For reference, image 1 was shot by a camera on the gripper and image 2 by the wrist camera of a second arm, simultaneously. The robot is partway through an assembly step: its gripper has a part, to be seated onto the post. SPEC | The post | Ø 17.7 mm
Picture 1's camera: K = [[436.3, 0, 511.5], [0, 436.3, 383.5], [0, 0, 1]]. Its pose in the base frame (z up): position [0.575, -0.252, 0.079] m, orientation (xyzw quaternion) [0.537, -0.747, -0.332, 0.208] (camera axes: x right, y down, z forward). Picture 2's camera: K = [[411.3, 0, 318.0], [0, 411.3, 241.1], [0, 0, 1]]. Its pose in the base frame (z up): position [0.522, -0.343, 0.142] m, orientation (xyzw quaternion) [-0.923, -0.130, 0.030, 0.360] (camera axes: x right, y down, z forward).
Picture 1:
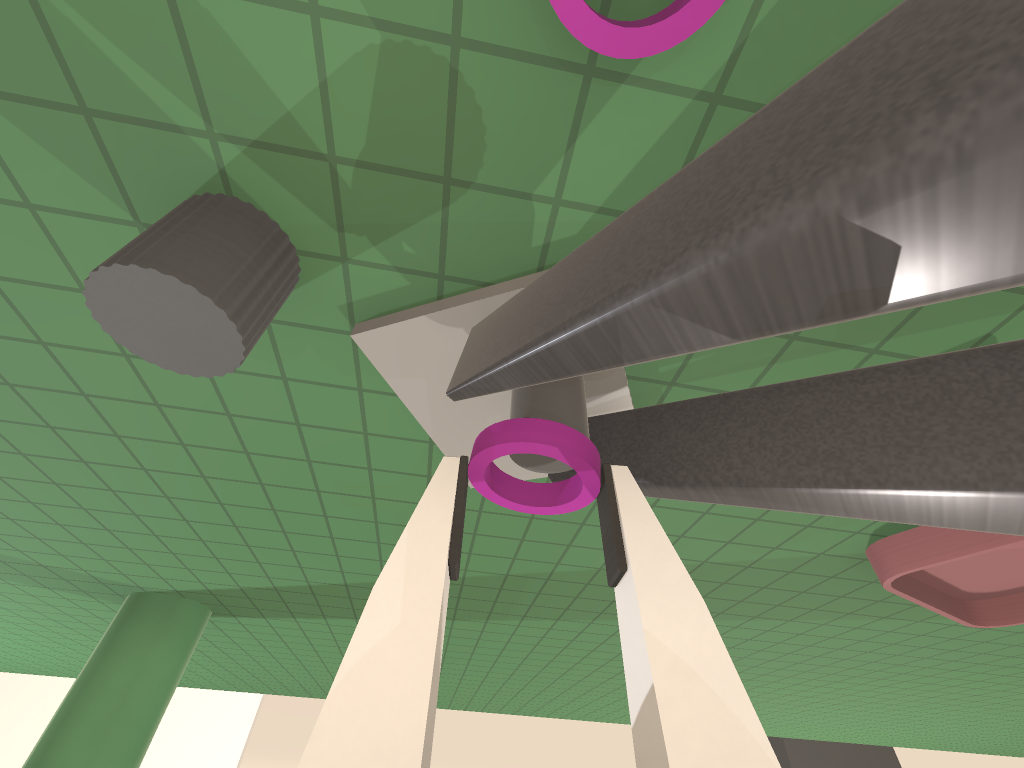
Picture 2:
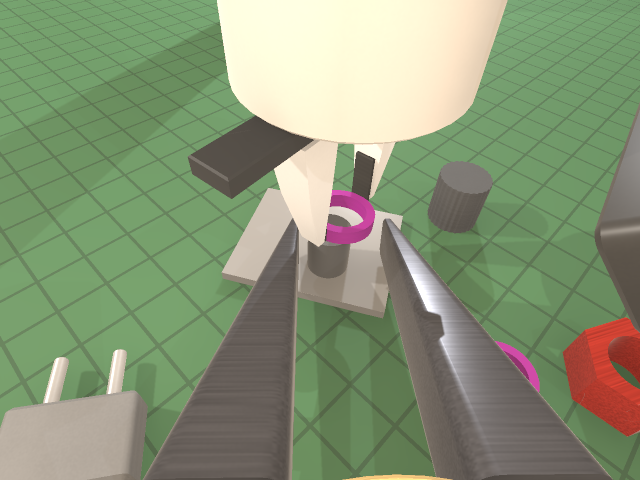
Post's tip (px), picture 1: (548, 450)
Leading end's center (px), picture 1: (535, 457)
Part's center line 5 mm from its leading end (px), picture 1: (533, 478)
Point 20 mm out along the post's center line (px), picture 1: (550, 541)
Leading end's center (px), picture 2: (339, 221)
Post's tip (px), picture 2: (330, 229)
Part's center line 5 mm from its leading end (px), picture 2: (341, 211)
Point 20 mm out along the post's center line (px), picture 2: (333, 191)
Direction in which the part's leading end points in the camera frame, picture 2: [-0.09, 0.73, 0.68]
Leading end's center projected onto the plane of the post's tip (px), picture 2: (338, 227)
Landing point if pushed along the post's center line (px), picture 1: (536, 444)
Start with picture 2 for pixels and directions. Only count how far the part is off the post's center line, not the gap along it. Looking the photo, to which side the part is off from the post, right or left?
Right
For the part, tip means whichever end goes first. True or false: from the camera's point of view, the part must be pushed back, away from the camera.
False
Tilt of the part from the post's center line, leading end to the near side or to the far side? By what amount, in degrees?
5° to the near side
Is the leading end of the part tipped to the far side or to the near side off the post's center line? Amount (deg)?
5° to the near side
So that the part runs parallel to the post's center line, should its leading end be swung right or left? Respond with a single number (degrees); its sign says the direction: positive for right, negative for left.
2
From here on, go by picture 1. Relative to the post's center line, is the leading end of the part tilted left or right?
Right
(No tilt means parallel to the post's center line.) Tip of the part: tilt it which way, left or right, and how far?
6° to the left
